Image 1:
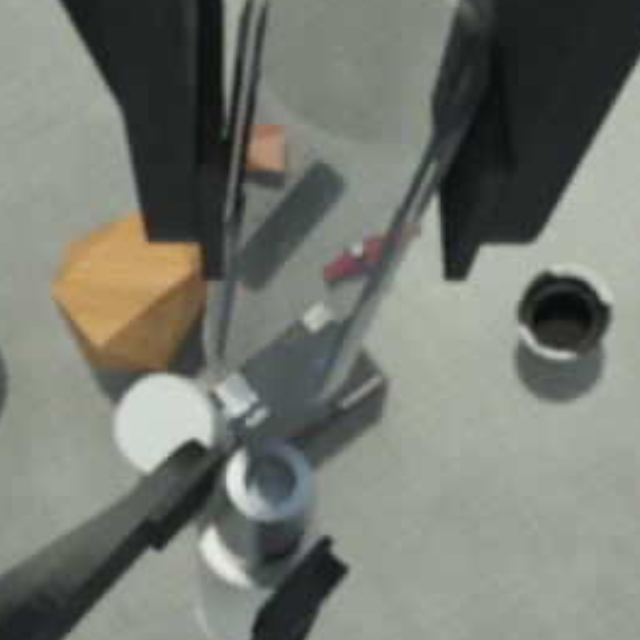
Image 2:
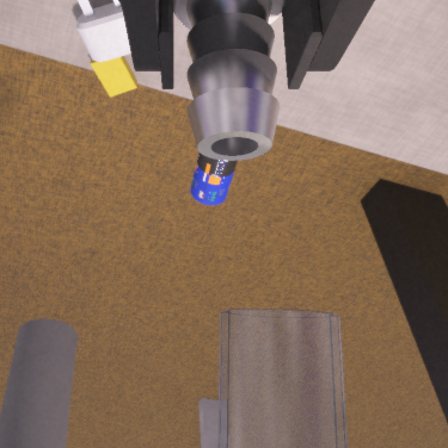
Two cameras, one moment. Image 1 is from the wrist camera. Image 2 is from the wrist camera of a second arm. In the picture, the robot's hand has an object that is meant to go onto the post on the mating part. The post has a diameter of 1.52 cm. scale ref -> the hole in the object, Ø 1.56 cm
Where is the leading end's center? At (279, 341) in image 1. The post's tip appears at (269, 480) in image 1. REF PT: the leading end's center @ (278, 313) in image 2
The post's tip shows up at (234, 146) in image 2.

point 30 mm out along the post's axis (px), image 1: (286, 402)
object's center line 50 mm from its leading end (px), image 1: (357, 69)
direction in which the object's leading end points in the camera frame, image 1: [-0.10, 0.29, 0.95]
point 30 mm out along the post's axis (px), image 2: (242, 344)
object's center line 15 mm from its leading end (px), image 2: (280, 419)
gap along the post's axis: 25.3 mm
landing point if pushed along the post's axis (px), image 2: (268, 162)
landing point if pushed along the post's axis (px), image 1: (266, 415)

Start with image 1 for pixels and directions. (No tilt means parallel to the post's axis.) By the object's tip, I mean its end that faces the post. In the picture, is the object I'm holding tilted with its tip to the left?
Yes

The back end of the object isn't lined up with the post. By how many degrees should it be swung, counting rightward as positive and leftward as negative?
-3°

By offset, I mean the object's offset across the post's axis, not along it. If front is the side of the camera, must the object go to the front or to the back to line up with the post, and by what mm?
To the front, 9.4 mm.

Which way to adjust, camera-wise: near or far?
Near.
